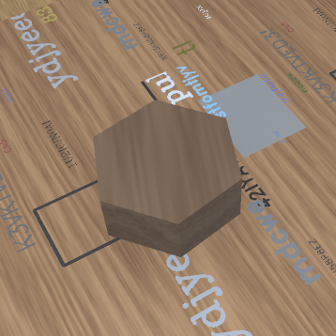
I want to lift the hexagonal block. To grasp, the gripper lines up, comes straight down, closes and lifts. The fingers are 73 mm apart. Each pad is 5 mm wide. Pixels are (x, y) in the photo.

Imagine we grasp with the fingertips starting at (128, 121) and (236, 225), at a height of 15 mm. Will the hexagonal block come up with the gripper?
Yes.
